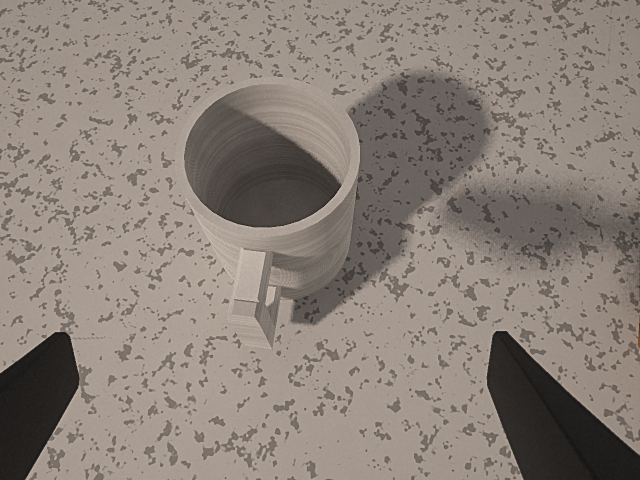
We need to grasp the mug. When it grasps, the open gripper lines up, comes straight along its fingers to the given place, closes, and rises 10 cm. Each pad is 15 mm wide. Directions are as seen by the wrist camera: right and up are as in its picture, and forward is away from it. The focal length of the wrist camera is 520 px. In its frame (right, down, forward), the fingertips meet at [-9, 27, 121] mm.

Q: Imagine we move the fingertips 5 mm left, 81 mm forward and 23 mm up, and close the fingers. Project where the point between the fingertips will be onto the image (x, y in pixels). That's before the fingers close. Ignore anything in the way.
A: [283, 250]

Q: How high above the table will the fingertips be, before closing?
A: 62 mm

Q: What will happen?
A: It's held firmly, and lifts cleanly.

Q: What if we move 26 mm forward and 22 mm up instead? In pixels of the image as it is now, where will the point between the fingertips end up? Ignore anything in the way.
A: [288, 257]

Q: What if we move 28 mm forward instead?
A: [288, 334]

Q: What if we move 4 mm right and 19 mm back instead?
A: [297, 378]
